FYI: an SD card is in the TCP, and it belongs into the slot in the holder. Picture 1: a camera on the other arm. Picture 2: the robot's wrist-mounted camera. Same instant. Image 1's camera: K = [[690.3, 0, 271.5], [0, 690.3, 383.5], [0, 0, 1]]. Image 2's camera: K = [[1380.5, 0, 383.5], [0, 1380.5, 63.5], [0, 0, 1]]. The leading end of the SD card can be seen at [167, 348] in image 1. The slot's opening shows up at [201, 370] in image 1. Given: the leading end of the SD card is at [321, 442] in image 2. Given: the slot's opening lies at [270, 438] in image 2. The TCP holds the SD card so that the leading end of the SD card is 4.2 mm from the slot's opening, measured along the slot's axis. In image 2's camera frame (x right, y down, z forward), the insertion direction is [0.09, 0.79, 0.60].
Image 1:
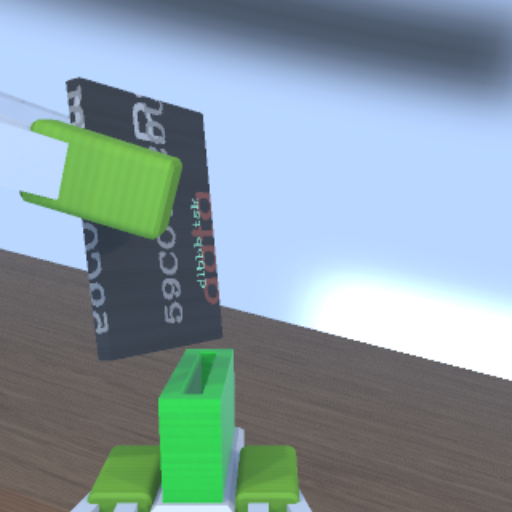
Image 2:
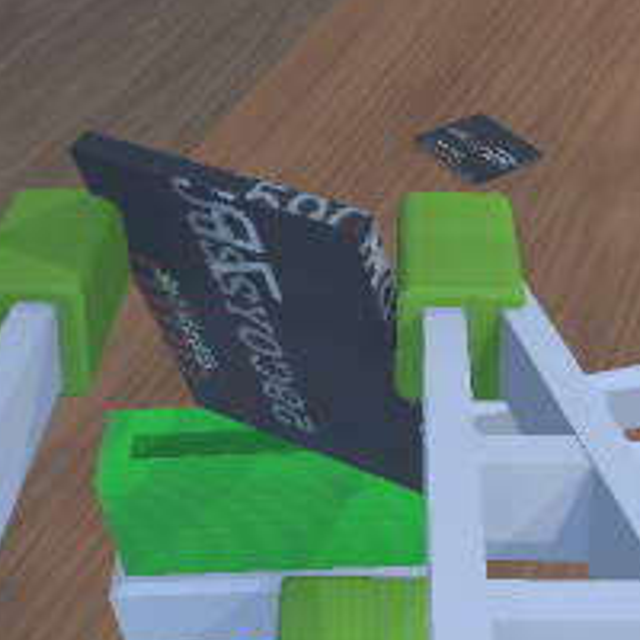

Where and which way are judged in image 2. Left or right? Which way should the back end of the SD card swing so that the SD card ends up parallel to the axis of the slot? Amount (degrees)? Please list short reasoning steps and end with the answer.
Leading end at [321, 442]
30 mm back along its center line: [219, 197]
If it were straight, that would be at [271, 167]
The difference has a component of 56.6 px left
At about 14.76 px/mm, that's 56.6 / 14.76 = 3.8 mm
Its back end leans asin(3.8 / 30) = 7° that way, so its leading end points right
Final answer: 7° right
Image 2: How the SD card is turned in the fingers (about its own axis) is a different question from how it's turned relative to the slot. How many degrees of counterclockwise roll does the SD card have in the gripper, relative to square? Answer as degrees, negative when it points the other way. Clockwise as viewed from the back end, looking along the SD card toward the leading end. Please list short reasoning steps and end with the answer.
Across its leading end, its midline runs from [314, 453] to [327, 432]
Square in the fingers, that would run from [320, 453] to [321, 431]
So it's rolled about 28° clockwise
Final answer: -28
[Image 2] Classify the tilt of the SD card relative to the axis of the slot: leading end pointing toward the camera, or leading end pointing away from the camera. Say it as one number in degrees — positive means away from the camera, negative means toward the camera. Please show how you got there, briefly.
Leading end at [321, 442]
30 mm back along its center line: [219, 197]
If it were straight, that would be at [271, 167]
The difference has a component of 15.1 px toward the camera
At about 9.61 px/mm, that's 15.1 / 9.61 = 1.6 mm
Its back end leans asin(1.6 / 30) = 3° that way, so its leading end points away from the camera
Final answer: 3
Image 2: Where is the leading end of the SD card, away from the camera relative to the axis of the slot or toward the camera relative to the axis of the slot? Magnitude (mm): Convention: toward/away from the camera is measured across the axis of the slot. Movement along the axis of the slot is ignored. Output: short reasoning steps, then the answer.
Image 2: leading end at [321, 442], slot at [270, 438]
Image 1: leading end at [167, 348], slot at [201, 370]
Let g be the gap along the axis, d the offset away from image 2's camera, and s the offset to the right in image 2
s ≈ 4.1 mm
In image 2 it looks -1.3 mm out along the axis: 0.63 g + 0.78 d - 0.02 s = -1.3
In image 1 it looks 3.0 mm out along the axis: 0.97 g + 0.03 d - 0.24 s = 3.0
Solving: g = 4.3 mm, d = -5.0 mm
Final answer: 5.0 mm toward
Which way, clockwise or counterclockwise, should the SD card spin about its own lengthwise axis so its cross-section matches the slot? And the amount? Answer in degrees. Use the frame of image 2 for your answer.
29° counterclockwise
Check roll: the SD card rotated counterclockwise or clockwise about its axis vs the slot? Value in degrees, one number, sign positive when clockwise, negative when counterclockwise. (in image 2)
29
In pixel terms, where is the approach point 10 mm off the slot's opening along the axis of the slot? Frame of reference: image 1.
[199, 300]
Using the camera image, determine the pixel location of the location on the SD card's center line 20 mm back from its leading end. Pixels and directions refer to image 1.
[151, 195]
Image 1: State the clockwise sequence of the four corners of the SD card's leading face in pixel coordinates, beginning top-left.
[98, 361], [211, 338], [223, 338], [111, 360]
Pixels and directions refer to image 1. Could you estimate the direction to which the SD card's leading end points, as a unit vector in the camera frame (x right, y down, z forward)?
[0.08, 0.99, 0.15]
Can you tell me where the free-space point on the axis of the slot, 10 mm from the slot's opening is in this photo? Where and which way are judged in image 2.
[253, 361]
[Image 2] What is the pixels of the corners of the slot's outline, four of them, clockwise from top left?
[132, 432], [411, 420], [411, 445], [127, 457]
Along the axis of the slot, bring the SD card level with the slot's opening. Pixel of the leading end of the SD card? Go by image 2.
[326, 474]
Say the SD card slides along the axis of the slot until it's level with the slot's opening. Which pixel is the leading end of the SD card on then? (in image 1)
[168, 379]
